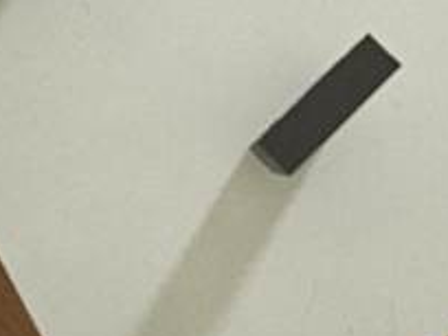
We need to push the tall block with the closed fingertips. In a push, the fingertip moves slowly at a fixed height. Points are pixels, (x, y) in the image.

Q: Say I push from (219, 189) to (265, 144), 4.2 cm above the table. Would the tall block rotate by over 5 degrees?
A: No.
